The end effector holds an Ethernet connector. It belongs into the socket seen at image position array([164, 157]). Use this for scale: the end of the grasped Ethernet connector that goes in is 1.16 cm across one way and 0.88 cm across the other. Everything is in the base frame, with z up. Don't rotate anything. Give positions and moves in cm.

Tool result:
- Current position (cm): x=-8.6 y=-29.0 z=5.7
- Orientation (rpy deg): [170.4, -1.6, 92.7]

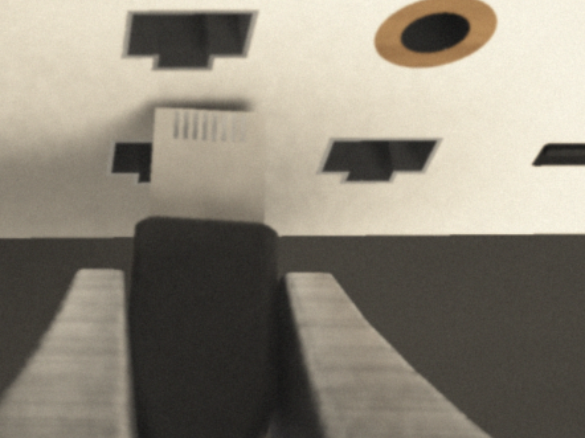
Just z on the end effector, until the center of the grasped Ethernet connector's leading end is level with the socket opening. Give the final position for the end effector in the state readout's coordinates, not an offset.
x=-8.6 y=-29.0 z=5.5
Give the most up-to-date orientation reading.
[170.4, -1.6, 92.7]
